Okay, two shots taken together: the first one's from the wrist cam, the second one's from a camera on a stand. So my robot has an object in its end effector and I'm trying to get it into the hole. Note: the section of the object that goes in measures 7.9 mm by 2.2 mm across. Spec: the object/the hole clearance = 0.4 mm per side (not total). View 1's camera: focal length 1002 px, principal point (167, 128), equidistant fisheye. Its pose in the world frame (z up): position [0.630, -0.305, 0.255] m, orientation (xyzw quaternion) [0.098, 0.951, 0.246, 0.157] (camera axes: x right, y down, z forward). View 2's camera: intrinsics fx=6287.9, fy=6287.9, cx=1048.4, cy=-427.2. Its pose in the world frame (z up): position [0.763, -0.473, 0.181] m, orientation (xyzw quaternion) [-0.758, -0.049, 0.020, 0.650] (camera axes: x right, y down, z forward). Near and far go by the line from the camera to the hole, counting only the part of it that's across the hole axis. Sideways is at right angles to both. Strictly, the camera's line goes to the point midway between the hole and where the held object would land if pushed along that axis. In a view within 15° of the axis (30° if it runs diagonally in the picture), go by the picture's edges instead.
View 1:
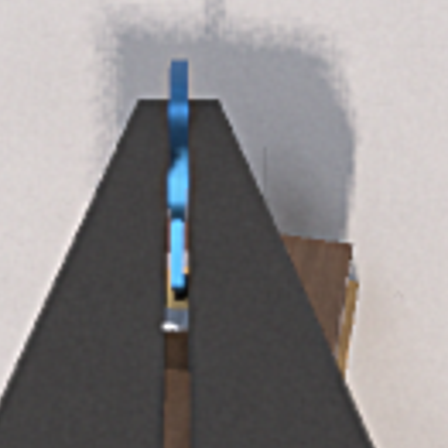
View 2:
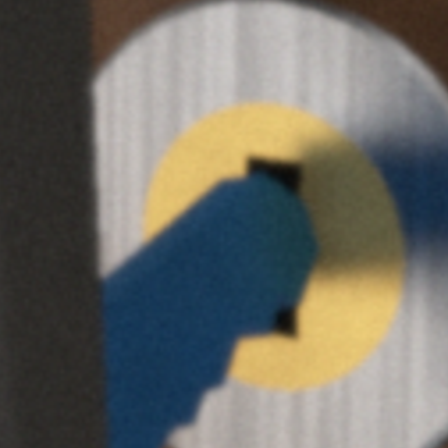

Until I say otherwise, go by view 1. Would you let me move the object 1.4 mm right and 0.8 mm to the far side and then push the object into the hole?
No. Swing the object's back end 10° to the near side, pivoting on its leading end. Turn it 14° clockwise, as seen from its back end. Then make that move, and guide it straight in.
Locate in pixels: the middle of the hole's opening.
(184, 287)
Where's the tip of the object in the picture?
(177, 288)
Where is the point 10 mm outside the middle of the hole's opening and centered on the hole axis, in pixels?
(184, 248)
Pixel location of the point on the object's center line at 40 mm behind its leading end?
(178, 101)
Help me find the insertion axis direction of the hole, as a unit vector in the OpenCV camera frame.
[0.00, 0.86, 0.51]
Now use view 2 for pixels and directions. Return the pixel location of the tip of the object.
(292, 229)
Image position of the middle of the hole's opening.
(273, 246)
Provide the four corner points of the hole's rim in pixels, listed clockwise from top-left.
(246, 154), (302, 161), (299, 339), (244, 331)
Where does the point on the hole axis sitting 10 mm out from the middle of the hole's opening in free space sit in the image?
(169, 296)
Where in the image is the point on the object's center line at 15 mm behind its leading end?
(146, 358)
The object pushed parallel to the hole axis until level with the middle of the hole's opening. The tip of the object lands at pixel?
(296, 227)
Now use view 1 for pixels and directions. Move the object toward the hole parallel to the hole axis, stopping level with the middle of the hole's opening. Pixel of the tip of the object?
(177, 290)
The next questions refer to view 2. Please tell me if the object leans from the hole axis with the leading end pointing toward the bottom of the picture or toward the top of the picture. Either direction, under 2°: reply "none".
Up
